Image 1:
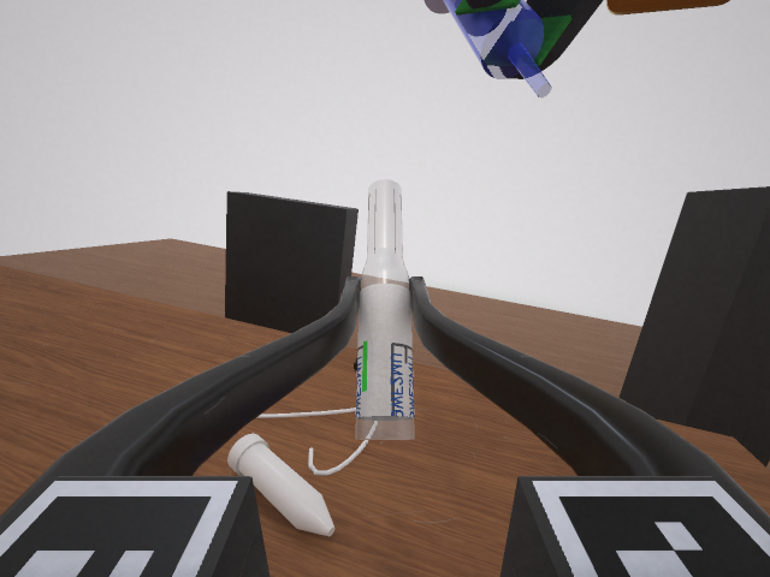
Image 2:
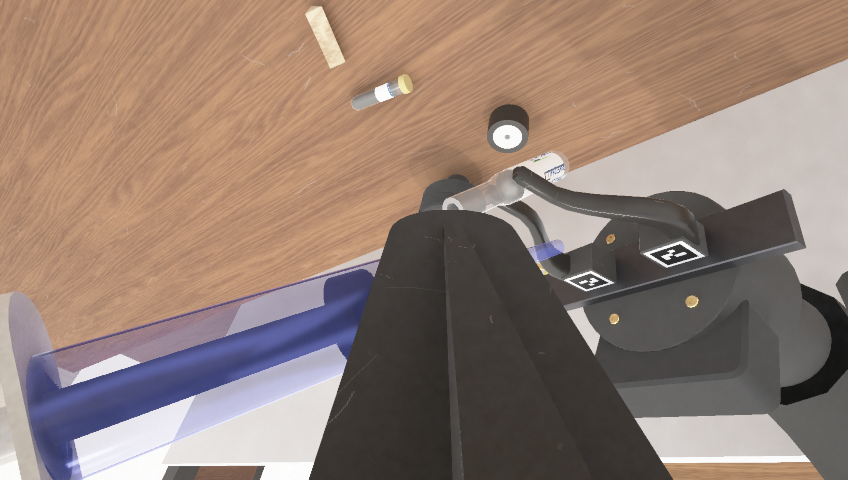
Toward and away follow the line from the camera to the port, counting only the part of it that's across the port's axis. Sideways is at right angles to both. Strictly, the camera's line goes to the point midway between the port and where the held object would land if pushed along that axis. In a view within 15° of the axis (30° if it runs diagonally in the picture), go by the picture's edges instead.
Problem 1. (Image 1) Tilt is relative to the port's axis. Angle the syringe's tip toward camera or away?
away
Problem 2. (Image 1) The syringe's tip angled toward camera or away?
toward
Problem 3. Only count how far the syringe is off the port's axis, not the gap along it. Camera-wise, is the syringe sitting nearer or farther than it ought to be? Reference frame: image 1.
nearer
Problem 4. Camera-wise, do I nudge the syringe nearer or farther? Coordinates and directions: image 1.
farther
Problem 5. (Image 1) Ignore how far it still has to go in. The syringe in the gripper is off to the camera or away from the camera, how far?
To the camera, 10.9 mm.
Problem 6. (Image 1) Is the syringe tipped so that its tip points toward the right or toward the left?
Its tip points toward the right.
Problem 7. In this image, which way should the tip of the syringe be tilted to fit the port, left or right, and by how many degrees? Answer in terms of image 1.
Left, 10 degrees
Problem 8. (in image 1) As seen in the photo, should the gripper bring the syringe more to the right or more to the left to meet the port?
It should bring it more to the left.
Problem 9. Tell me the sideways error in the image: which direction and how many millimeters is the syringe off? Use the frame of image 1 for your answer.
Right, 41.7 mm
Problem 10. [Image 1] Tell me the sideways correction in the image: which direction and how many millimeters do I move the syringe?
Left, 41.7 mm
